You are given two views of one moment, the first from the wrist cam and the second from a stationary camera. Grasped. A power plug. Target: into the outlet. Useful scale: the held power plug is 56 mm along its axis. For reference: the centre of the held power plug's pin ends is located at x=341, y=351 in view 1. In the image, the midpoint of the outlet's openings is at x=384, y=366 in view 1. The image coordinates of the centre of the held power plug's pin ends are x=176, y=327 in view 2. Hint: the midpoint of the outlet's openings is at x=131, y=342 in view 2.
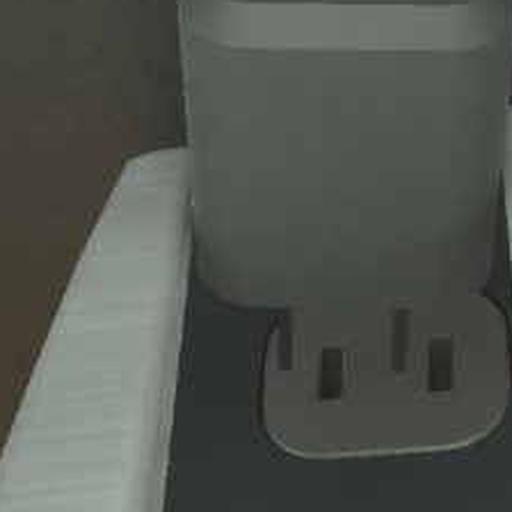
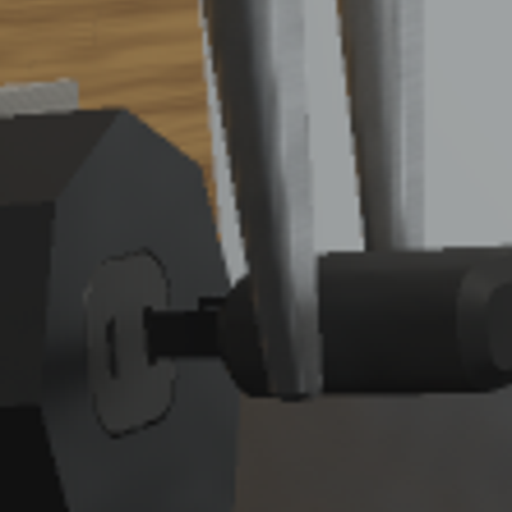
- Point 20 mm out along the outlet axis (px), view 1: x=356, y=253
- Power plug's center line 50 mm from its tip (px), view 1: x=349, y=14
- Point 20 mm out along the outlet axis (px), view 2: x=268, y=334
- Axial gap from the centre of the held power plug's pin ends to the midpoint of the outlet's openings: 5.0 mm
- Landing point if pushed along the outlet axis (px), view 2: x=142, y=329
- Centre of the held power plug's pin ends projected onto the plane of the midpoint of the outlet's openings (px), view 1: x=349, y=377
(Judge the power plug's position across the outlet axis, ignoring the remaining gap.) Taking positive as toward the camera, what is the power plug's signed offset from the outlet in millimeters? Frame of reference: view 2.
-4.0 mm
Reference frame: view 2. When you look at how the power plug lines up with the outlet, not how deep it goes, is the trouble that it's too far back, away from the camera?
Yes
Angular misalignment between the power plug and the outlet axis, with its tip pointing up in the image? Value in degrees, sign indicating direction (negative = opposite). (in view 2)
1
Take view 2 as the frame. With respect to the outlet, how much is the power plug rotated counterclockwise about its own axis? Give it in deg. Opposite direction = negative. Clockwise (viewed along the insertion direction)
2
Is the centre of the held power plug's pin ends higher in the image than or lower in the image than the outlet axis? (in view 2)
Higher
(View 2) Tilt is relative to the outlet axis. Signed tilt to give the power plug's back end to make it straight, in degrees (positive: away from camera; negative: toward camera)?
+10°
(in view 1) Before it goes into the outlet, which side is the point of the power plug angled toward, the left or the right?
It's angled toward the left.
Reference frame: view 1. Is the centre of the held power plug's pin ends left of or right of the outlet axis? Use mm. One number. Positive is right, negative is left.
-4.3
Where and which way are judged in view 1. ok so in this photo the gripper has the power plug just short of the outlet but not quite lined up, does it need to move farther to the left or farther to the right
farther to the right
